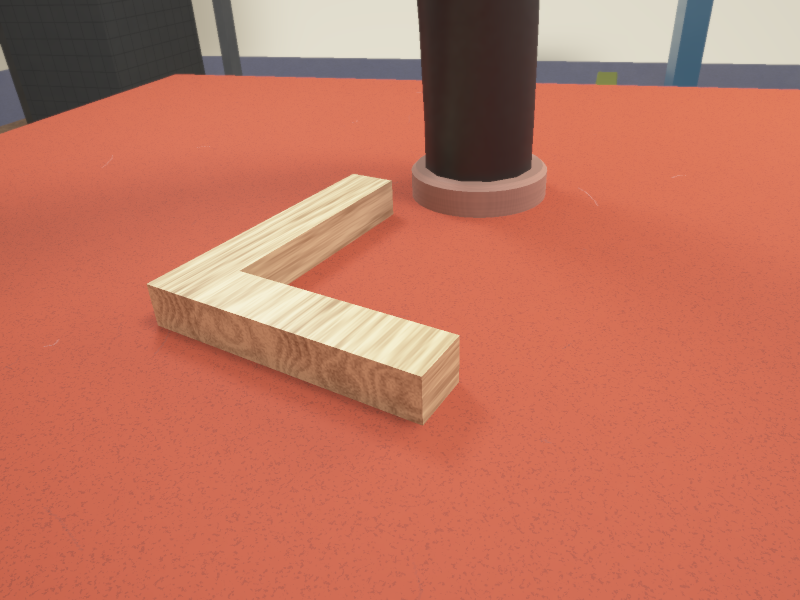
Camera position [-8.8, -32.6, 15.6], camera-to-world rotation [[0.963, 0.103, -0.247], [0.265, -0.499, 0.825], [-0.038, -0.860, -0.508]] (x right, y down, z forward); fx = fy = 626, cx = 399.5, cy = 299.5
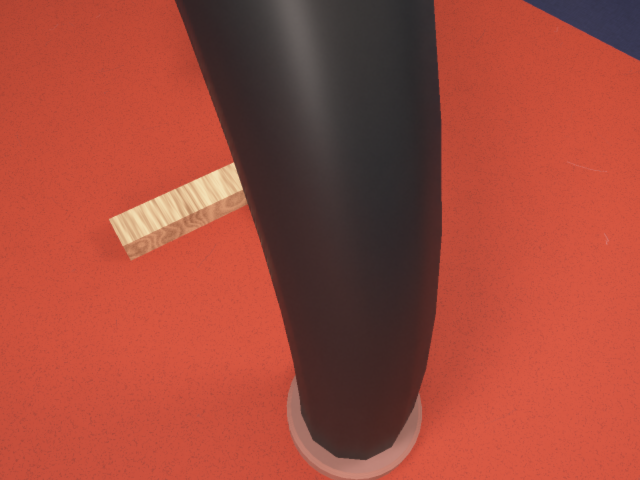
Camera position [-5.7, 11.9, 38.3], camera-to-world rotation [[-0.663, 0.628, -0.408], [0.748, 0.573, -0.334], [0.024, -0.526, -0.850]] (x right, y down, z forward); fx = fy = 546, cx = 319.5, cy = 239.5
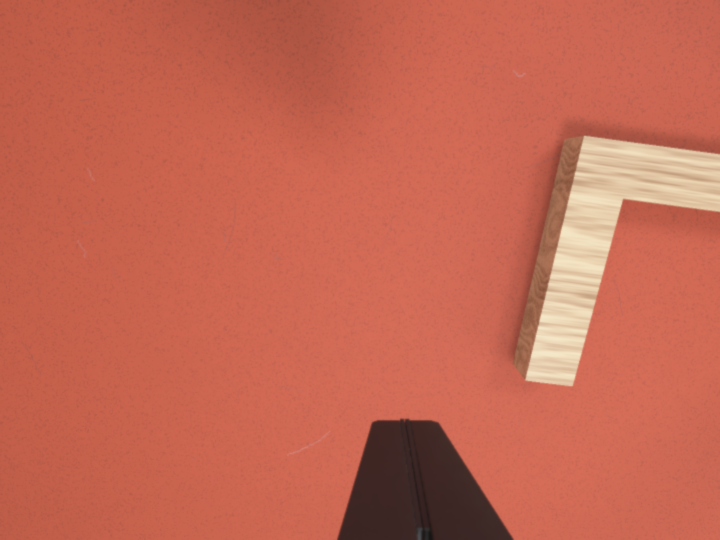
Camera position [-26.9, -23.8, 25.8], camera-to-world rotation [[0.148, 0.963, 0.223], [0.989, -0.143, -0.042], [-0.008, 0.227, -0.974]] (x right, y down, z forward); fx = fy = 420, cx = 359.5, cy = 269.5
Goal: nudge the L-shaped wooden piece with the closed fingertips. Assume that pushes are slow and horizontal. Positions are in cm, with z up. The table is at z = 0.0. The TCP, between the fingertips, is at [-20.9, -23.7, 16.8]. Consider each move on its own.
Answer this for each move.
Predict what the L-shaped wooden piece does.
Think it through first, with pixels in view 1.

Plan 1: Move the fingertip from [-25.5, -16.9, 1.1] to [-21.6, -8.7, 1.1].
Center of mass: [301, 276]
Path: [109, 375] to [287, 284]
The line of the push goes through the center of mass.
That leaves almost no lever to turn it.
Answer: It slides along with almost no turn.

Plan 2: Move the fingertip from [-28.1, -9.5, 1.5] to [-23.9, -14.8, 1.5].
Center of mass: [301, 276]
Path: [159, 270] to [173, 340]
Looking along the push, its line passes 6.4 cm right of the center of mass.
Pushing on the right turns it counterclockwise.
Answer: It slides, and turns counterclockwise by about 20° (seen from above).

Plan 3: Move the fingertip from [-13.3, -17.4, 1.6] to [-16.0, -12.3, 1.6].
Center of mass: [301, 276]
Path: [409, 420] to [376, 329]
Looking along the push, its line passes 2.5 cm right of the center of mass.
Pushing on the right turns it counterclockwise.
Answer: It slides, and turns counterclockwise by about 15° (seen from above).

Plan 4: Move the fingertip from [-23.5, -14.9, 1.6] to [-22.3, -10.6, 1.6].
Center of mass: [301, 276]
Path: [180, 342] to [255, 293]
Looking along the push, its line passes 0.2 cm left of the center of mass.
That leaves almost no lever to turn it.
Answer: It slides along with almost no turn.

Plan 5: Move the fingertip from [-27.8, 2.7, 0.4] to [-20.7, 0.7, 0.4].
Center of mass: [301, 276]
Path: [274, 202] to [366, 221]
Looking along the push, its line passes 8.4 cm left of the center of mass.
Pushing on the left turns it clockwise.
Answer: It slides, and turns clockwise by about 15° (seen from above).

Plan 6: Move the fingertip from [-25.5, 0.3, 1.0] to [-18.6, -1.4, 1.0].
Center of mass: [301, 276]
Path: [290, 209] to [389, 229]
Looking along the push, its line passes 6.9 cm left of the center of mass.
Pushing on the left turns it clockwise.
Answer: It slides, and turns clockwise by about 25° (seen from above).
